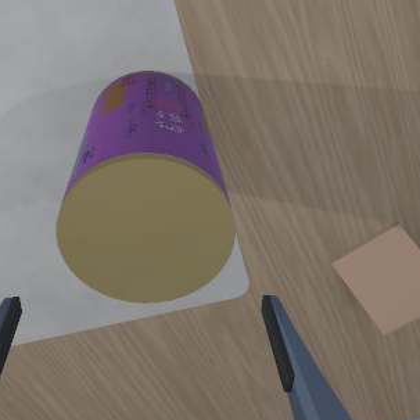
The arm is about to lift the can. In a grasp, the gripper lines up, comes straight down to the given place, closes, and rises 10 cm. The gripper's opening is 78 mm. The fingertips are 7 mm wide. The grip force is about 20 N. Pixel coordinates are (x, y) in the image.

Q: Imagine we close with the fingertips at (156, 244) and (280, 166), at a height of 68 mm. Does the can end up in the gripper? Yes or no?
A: No
